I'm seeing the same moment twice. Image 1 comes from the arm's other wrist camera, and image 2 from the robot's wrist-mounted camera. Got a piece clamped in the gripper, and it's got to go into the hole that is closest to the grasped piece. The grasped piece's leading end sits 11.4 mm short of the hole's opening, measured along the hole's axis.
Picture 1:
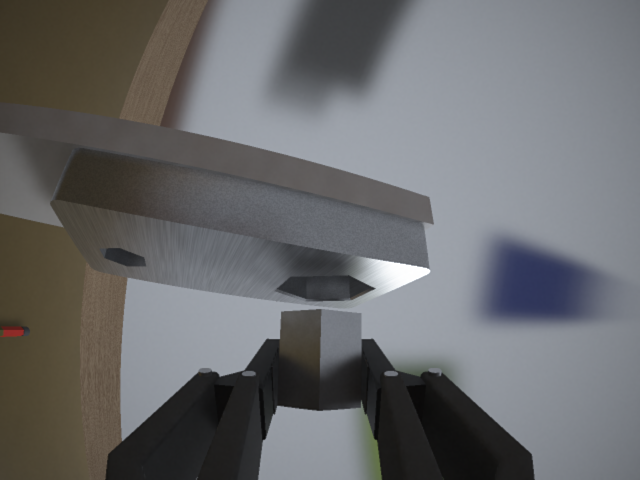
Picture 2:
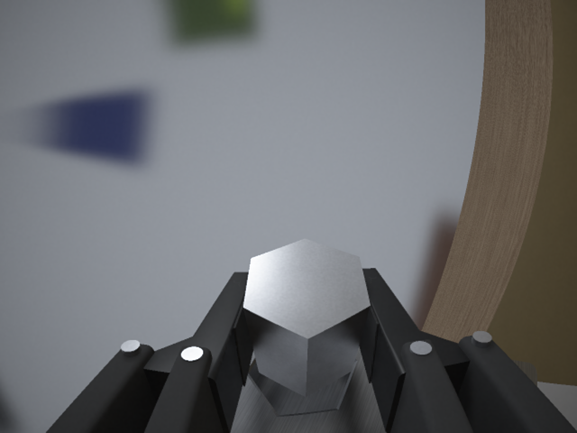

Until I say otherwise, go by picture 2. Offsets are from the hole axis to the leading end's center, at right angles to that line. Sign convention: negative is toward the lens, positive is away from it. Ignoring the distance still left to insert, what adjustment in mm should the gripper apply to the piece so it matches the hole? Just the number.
-2.8
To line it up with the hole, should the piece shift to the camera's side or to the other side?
the camera's side
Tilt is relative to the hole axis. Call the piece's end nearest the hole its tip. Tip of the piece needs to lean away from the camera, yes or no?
Yes
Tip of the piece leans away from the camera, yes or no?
No
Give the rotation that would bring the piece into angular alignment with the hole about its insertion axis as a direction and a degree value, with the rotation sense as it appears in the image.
clockwise 24 deg
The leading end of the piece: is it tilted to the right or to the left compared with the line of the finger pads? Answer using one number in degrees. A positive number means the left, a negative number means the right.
1
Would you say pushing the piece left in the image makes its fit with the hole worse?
No
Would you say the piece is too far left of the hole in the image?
No
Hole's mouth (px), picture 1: (324, 290)
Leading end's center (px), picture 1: (321, 316)
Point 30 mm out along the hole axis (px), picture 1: (323, 356)
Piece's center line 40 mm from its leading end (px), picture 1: (319, 404)
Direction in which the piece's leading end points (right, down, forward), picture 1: [0.02, -0.93, 0.37]
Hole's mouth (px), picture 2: (302, 368)
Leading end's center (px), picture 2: (305, 350)
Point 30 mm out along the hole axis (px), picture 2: (301, 333)
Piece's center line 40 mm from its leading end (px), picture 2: (306, 281)
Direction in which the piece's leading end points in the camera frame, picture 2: [0.03, 0.83, 0.56]
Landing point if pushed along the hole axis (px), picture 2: (305, 362)
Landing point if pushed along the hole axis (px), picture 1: (321, 291)
